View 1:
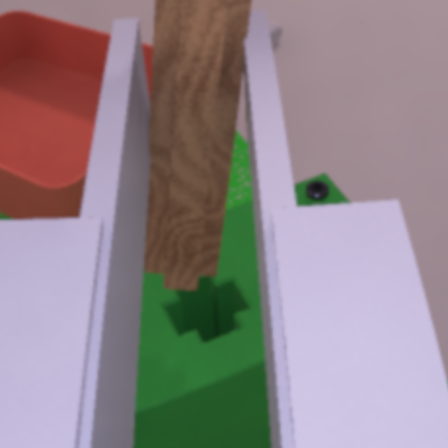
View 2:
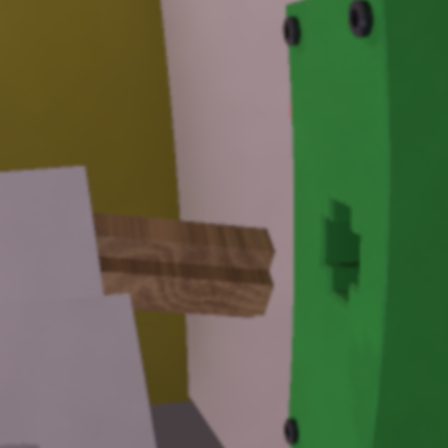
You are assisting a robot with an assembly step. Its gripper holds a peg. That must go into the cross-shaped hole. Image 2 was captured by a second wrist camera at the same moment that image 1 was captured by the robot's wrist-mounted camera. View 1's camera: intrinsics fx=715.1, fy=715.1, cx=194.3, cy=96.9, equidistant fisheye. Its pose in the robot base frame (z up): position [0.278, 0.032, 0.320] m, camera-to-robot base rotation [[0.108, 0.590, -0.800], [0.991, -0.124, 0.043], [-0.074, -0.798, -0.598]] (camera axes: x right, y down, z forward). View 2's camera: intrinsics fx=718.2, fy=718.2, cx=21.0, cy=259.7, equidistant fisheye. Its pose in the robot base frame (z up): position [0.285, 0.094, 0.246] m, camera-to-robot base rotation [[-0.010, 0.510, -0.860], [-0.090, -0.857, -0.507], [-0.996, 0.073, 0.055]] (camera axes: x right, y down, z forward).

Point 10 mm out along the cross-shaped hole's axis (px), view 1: (203, 275)
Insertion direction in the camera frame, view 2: [1.00, -0.07, -0.05]
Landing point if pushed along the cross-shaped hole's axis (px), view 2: (332, 268)
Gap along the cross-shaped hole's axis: 13.0 mm
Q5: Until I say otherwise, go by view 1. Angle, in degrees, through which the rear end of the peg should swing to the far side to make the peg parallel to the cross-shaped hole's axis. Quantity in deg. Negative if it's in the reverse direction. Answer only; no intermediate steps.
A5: -2.9
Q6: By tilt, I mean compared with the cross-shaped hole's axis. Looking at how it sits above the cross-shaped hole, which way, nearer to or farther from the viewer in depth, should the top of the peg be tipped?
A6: Toward the viewer
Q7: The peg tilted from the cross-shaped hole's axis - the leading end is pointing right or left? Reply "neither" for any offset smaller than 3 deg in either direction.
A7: Left
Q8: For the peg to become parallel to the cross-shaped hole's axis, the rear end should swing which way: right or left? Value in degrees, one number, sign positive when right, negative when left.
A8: -8.6
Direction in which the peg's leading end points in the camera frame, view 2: [1.00, 0.08, -0.02]
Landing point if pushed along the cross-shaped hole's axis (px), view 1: (186, 302)
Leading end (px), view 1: (180, 262)
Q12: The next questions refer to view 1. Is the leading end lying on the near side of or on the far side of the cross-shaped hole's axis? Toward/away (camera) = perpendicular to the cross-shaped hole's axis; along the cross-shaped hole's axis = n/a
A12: Far side
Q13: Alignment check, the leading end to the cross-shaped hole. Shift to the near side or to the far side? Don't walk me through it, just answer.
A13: Near side
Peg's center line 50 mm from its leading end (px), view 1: (199, 34)
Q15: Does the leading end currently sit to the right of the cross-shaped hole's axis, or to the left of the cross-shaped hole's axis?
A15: Left
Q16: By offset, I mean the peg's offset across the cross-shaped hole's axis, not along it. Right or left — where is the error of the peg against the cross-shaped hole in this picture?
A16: Left
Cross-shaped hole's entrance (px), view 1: (206, 305)
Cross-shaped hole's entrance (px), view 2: (338, 251)
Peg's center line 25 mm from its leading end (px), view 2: (112, 261)
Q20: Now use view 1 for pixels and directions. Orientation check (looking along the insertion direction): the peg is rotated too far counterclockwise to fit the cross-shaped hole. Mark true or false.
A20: False
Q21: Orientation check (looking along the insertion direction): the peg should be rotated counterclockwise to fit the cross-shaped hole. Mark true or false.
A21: True
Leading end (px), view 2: (260, 274)
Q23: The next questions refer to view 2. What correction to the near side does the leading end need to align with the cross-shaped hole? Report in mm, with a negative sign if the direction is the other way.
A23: 3.4
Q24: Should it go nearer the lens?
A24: Yes
